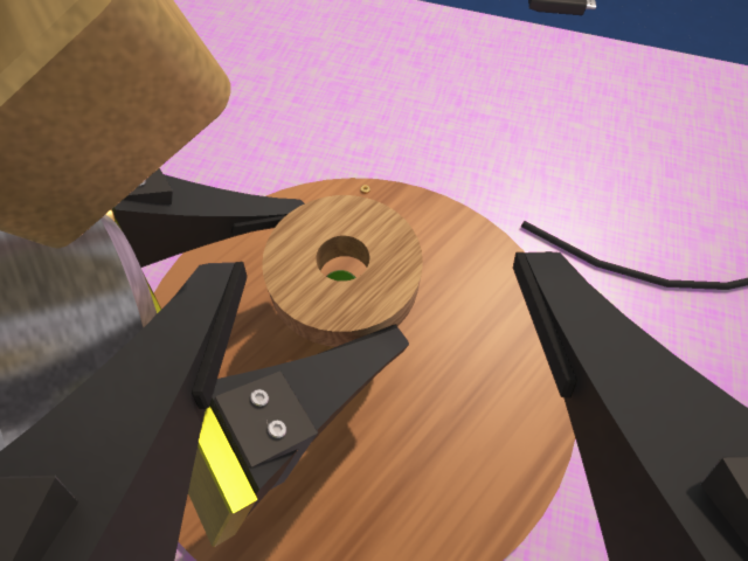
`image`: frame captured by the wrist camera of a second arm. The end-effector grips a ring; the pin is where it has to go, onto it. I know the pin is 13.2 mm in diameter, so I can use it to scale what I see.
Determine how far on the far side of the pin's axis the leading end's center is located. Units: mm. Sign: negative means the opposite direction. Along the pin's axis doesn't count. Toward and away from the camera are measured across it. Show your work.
Leading end at (344, 277), pin at (340, 284)
Gap along the axis ≈ 2.8 mm
Pushed straight on, it lands at (344, 281)
Its miss has a component of 2.6 px farther from the camera
Scale that way ≈ 2.46 px/mm
Offset = 2.6 / 2.46 = 1.1 mm
Answer: 1.1
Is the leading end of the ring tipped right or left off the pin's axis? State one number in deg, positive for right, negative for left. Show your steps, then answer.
Leading end at (344, 277)
10 mm back along its center line: (343, 262)
If it were straight, that would be at (343, 262)
The difference has a component of 0.0 px right
At about 3.02 px/mm, that's 0.0 / 3.02 = 0.0 mm
Its top leans asin(0.0 / 10) = 0° that way
Answer: 0
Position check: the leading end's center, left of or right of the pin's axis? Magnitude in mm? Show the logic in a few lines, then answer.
Leading end at (344, 277), pin at (340, 284)
Gap along the axis ≈ 2.8 mm
Pushed straight on, it lands at (344, 281)
Its miss has a component of 4.7 px right
Scale that way ≈ 2.82 px/mm
Offset = 4.7 / 2.82 = 1.7 mm
Answer: 1.7 mm right
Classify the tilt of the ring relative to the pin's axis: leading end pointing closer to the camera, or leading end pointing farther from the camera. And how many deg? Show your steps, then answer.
If it were straight, the ring would be seen about 30° from end-on
It's seen about 30° from end-on
Its top leans 30 - 30 = 0°
Answer: 0°
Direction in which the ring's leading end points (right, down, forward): [-0.02, 0.49, 0.87]
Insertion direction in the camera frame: [-0.02, 0.49, 0.87]
